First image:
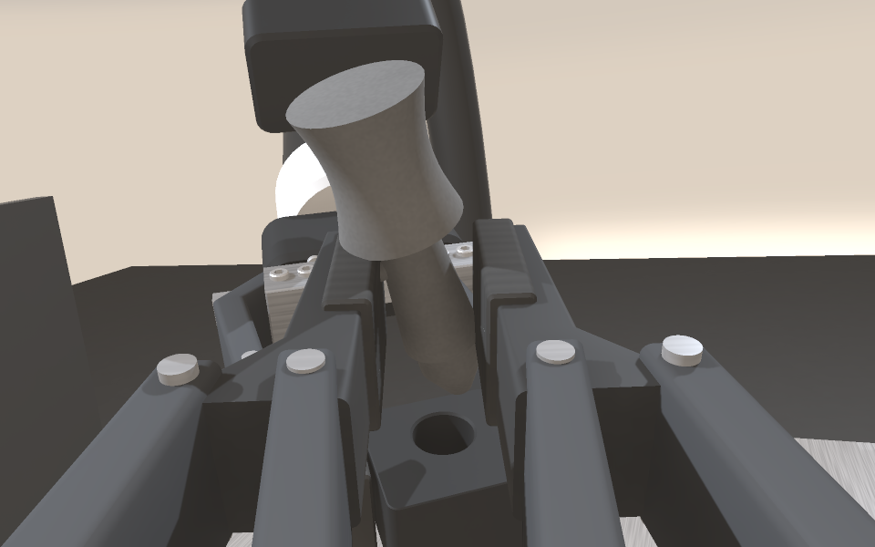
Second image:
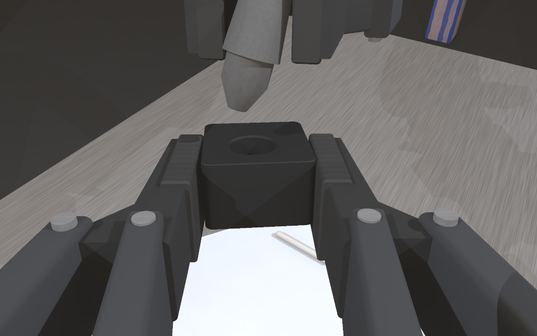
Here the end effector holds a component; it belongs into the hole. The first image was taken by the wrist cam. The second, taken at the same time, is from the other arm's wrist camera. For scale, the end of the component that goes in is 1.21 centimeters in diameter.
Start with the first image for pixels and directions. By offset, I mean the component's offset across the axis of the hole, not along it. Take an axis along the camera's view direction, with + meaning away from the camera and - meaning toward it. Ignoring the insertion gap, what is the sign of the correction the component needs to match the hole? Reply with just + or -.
-

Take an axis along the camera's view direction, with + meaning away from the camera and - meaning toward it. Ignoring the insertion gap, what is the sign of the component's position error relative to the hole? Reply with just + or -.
+

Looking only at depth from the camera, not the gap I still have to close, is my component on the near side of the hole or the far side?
It's on the far side.

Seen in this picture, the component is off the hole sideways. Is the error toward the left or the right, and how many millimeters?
Toward the right, 3 mm

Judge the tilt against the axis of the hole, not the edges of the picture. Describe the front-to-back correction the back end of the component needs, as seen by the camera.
Leaning away from the camera

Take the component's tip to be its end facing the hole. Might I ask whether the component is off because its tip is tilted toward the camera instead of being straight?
No

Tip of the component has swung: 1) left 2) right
2

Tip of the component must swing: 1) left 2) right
1
